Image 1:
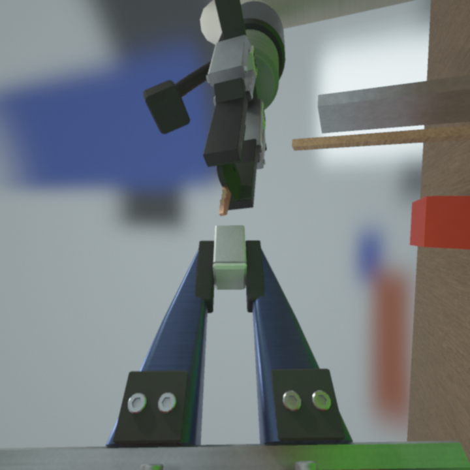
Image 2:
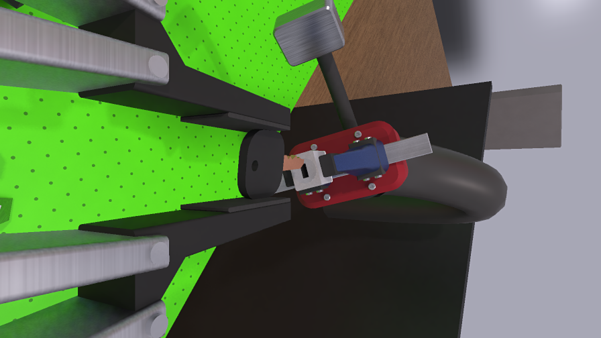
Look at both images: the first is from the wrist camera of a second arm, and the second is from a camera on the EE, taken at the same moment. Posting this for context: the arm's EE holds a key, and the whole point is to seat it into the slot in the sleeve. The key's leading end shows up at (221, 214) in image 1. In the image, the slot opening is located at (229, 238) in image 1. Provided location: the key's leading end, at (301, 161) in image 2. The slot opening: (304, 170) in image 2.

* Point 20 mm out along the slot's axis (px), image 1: (229, 210)
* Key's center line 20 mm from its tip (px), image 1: (226, 190)
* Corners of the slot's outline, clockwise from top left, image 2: (299, 164), (305, 163), (308, 177), (303, 178)
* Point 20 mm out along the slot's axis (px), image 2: (289, 172)
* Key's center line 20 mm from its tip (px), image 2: (279, 162)
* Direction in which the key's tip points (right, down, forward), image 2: [0.45, -0.05, 0.89]
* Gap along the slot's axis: 12.5 mm
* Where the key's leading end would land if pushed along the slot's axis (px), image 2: (309, 160)
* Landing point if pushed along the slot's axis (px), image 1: (221, 232)
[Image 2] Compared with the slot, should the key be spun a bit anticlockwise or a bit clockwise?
anticlockwise
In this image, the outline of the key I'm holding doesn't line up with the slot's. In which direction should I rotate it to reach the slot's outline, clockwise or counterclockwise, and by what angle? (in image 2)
Counterclockwise, 22°.
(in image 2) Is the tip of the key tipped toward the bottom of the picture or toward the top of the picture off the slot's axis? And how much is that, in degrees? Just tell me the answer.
1 degree up
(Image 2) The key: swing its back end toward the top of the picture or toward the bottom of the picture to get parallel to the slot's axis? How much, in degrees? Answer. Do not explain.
1 degree up
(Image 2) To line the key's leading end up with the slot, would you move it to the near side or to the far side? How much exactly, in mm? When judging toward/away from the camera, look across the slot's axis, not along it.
3.3 mm to the far side
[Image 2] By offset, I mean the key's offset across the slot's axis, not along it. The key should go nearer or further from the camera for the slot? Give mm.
Further, 3.3 mm.
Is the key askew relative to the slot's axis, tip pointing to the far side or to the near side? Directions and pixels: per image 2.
Near side
